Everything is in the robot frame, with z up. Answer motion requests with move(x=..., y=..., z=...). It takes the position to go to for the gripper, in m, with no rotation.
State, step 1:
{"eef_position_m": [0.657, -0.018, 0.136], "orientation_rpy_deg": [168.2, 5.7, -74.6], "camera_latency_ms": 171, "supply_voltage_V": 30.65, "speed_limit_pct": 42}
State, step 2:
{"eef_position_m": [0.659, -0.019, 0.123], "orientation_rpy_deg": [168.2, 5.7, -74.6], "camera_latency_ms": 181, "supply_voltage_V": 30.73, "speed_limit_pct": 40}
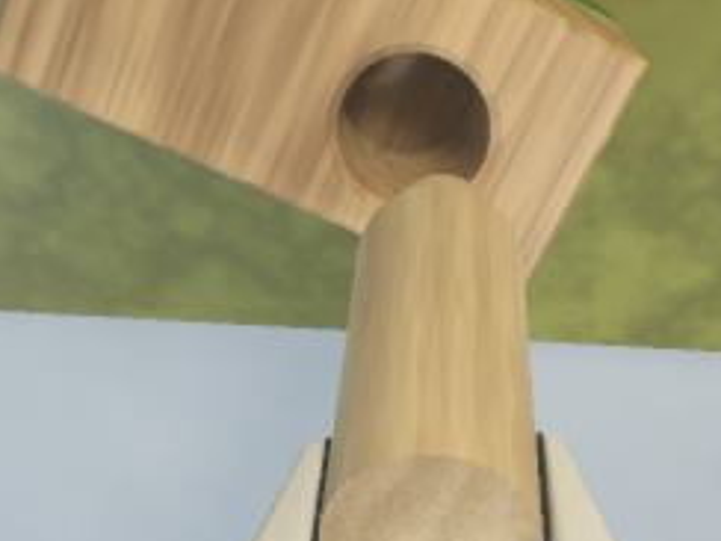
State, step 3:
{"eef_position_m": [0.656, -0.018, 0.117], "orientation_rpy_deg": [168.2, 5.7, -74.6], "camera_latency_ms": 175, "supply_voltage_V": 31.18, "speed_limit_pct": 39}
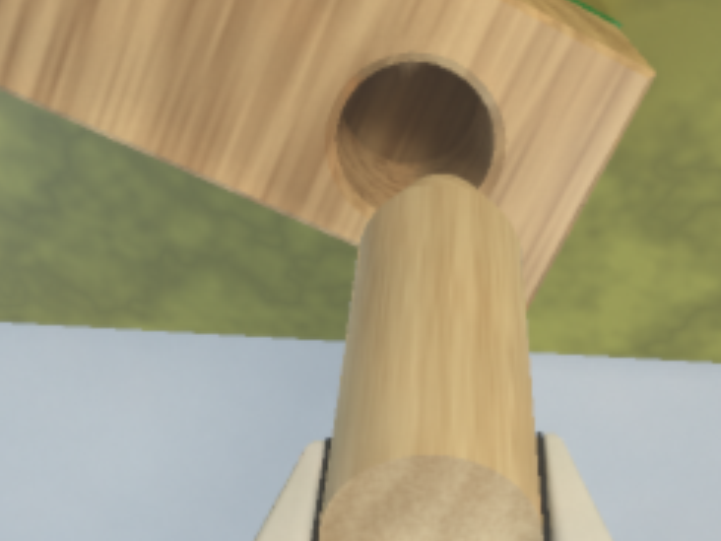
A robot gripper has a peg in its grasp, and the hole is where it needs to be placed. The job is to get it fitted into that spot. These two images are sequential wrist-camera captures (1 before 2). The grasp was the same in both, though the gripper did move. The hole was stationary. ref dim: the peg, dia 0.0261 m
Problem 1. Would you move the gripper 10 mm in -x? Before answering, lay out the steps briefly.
Now at [0.656, -0.018, 0.117]
Move by [-0.010, 0.000, 0.000]
x: 0.656 - 0.010 = 0.646
y: -0.018 + 0.000 = -0.018
z: 0.117 + 0.000 = 0.117
Answer: move(x=0.646, y=-0.018, z=0.117)
